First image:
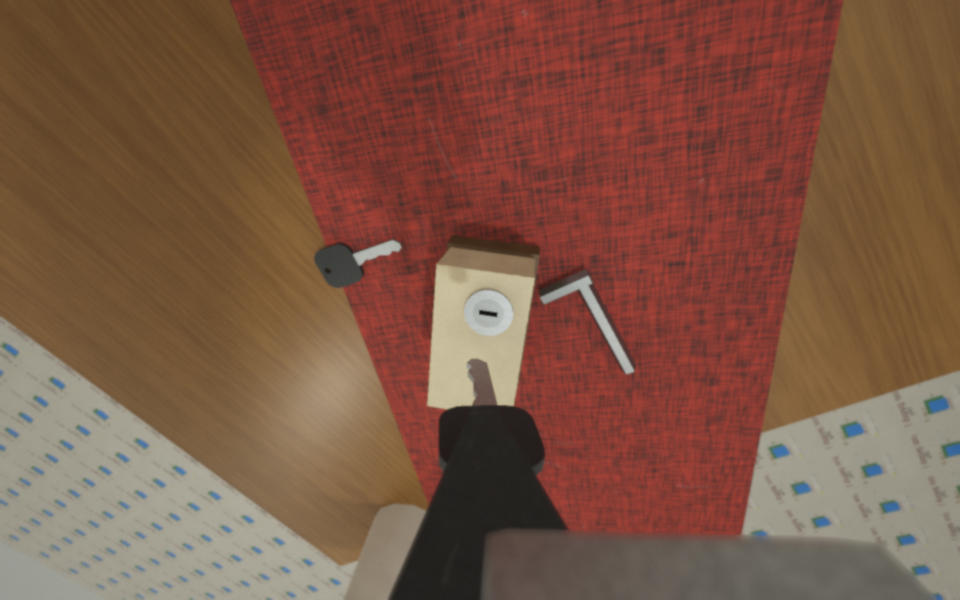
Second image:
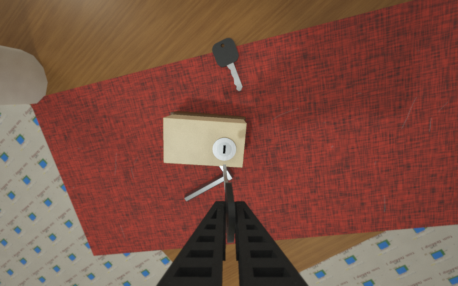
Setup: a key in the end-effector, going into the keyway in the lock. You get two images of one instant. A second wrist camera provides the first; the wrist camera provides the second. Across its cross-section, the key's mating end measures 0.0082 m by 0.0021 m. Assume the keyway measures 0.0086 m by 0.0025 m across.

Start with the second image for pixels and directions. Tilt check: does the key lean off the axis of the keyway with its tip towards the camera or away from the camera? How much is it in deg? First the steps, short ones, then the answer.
Tip at (224, 165)
50 mm back along its center line: (230, 222)
If it were straight, that would be at (223, 203)
The difference has a component of 20.5 px away from the camera
At about 1.81 px/mm, that's 20.5 / 1.81 = 11.3 mm
Its rear end leans asin(11.3 / 50) = 13° that way, so its tip points towards the camera
So: towards, 13 degrees

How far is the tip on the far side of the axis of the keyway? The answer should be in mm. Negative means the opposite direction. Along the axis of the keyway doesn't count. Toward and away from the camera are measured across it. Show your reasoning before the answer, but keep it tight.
The second image: tip at (224, 165), keyway at (224, 149)
The first image: tip at (474, 361), keyway at (488, 313)
Let g be the gap along the axis, d the offset away from the second image's camera, and s the offset to the right in the second image
s ≈ 0.1 mm
In the second image it looks 12.0 mm out along the axis: 0.27 g + 0.96 d = 12.0
In the first image it looks 17.6 mm out along the axis: 0.41 g - 0.18 d - 0.89 s = 17.6
Solving: g = 43.3 mm, d = 0.3 mm
So: 0.3
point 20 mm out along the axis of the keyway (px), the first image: (482, 332)
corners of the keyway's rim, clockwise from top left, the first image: (479, 309), (497, 312), (497, 317), (478, 314)
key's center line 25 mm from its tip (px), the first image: (481, 399)
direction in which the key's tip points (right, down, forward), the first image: [-0.10, -0.31, 0.95]
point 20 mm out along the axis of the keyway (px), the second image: (224, 155)
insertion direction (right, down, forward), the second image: [-0.02, -0.24, 0.97]
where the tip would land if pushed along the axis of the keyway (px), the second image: (224, 149)
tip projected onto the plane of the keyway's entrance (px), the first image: (488, 313)
